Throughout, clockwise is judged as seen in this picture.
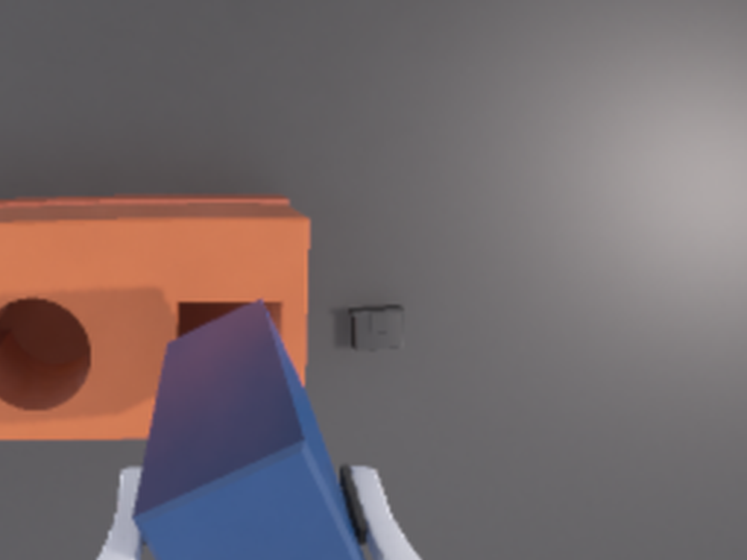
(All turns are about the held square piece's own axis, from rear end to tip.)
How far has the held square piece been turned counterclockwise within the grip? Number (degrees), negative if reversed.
27
